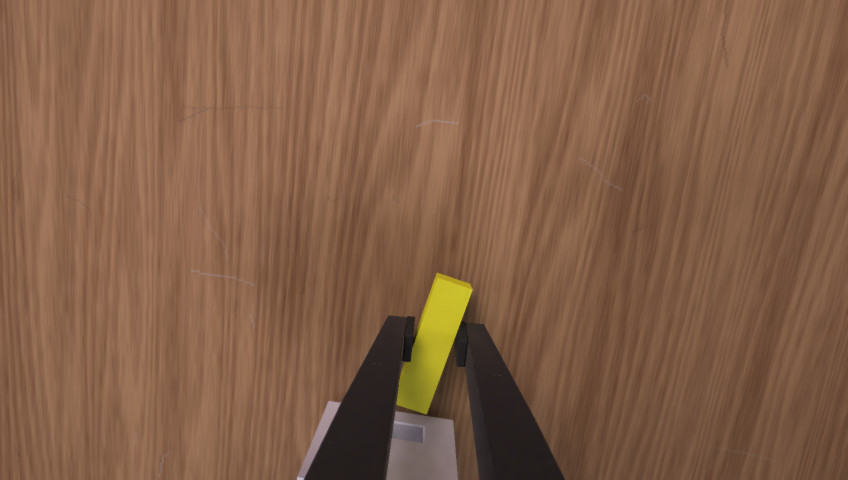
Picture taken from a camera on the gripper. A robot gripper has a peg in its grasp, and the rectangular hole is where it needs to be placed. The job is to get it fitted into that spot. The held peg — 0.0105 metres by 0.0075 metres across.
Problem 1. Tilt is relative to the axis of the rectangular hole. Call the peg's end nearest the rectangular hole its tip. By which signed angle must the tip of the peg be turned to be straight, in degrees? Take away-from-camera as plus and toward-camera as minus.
+4.0°
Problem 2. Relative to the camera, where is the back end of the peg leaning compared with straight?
Away from the camera
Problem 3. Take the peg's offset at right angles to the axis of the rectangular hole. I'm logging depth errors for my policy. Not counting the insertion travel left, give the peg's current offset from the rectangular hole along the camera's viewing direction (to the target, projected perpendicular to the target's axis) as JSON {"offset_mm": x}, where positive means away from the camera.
{"offset_mm": 4.6}
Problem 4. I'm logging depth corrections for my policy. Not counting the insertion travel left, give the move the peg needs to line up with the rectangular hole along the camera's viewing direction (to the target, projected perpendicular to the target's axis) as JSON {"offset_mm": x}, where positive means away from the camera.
{"offset_mm": -4.6}
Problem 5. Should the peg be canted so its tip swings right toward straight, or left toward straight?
Right
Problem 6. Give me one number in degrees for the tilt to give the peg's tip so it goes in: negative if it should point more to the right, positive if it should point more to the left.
-9.9°
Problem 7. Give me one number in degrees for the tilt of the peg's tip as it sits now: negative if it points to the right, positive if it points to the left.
+9.9°
